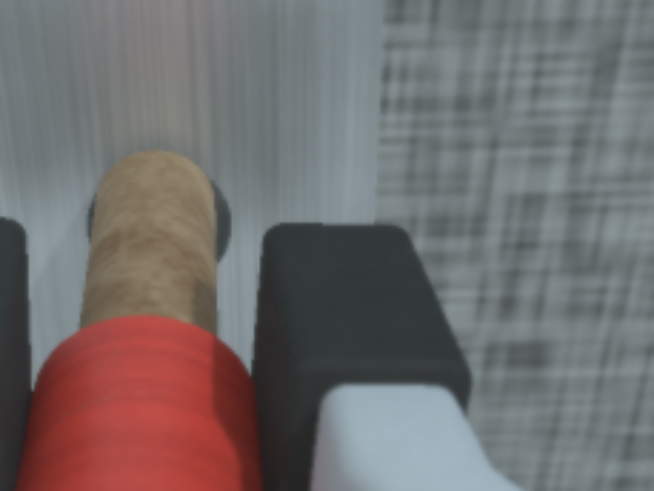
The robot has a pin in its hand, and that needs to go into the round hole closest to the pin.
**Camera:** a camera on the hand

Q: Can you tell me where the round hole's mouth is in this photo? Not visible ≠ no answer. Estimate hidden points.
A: (159, 227)
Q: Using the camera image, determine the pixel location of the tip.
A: (155, 201)
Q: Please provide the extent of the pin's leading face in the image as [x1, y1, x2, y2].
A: [102, 153, 207, 246]
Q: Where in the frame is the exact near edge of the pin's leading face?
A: (156, 153)
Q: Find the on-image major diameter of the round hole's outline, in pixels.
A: 145 px
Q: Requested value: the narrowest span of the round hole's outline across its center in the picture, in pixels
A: 131 px
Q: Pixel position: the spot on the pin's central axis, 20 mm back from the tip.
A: (149, 320)
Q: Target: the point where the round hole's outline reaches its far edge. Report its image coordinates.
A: (157, 291)
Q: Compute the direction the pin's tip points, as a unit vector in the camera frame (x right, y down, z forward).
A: [0.05, -0.60, 0.79]
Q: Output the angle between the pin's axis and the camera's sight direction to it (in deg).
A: 29°
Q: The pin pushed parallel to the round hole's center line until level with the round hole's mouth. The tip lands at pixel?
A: (155, 198)
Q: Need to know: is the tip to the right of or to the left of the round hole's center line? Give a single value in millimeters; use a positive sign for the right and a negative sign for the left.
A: -0.4
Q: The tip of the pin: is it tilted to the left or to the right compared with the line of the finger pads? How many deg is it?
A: right, 2°
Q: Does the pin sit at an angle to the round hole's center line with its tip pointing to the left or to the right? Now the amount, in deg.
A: right, 1°
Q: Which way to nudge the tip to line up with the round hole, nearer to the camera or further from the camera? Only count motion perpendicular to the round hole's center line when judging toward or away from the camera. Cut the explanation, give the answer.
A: further
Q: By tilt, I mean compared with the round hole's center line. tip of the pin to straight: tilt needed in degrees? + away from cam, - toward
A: +4°
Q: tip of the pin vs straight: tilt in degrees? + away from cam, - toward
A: -4°
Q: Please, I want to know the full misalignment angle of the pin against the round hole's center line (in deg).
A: 5°
